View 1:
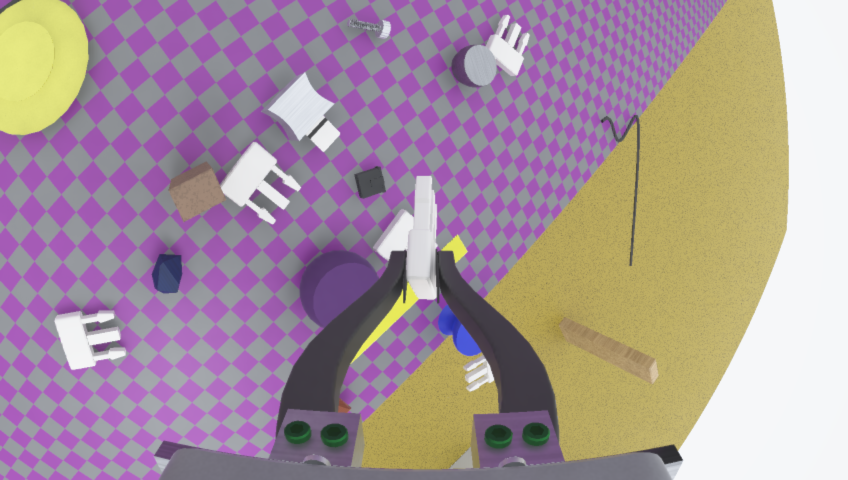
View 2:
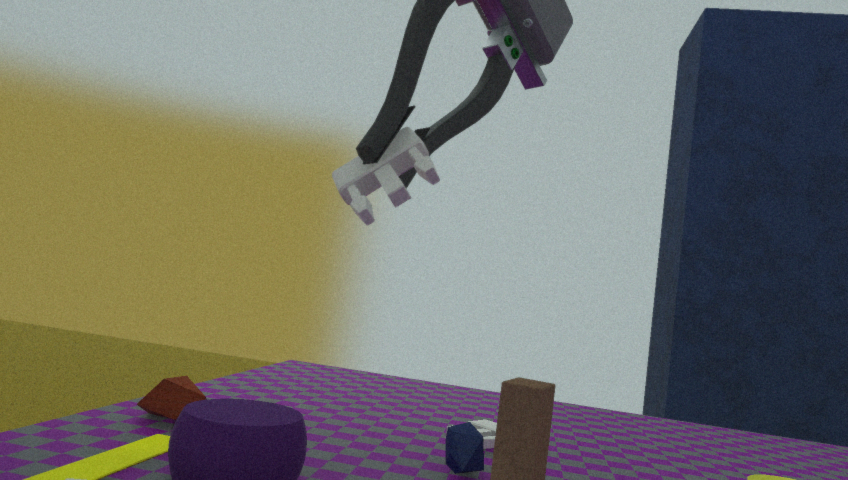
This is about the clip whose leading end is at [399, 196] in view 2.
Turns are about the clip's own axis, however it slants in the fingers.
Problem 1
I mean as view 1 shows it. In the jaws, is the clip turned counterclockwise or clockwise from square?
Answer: Counterclockwise
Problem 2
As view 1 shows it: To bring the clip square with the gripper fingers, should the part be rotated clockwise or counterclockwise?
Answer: Clockwise
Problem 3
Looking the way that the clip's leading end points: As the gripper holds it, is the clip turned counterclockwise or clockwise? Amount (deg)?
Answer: Counterclockwise, 6°
